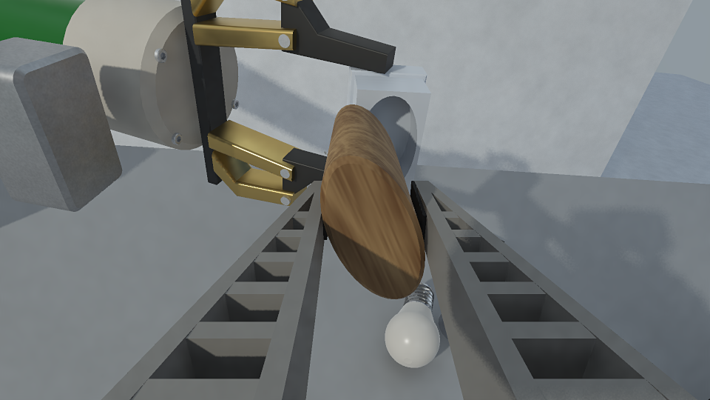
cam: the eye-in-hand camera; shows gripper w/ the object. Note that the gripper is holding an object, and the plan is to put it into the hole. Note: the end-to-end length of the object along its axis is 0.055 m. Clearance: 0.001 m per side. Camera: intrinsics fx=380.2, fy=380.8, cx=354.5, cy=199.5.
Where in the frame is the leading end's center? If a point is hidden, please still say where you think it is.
(367, 155)
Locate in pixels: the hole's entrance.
(386, 148)
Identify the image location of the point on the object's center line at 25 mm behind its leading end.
(369, 182)
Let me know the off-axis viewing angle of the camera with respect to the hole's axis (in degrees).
30
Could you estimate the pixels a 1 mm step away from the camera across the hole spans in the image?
2.5
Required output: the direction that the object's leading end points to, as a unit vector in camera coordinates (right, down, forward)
[0.00, -0.42, 0.91]
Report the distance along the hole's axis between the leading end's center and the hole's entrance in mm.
5.4 mm
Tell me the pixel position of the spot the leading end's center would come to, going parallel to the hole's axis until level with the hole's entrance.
(365, 147)
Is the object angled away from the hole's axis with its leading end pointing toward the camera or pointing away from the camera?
Away
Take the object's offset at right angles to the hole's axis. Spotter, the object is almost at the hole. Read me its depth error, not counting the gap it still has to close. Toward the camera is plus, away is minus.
+2.2 mm
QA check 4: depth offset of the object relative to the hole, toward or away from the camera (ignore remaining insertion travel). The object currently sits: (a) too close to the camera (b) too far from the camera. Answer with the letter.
a
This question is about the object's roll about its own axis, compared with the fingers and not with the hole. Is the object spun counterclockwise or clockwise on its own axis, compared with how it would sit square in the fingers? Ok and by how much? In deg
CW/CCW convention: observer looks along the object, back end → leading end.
22 degrees counterclockwise
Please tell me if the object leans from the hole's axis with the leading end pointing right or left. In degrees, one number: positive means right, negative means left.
1
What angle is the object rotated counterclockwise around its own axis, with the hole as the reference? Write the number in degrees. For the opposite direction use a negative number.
27
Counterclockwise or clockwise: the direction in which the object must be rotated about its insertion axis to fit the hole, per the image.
clockwise
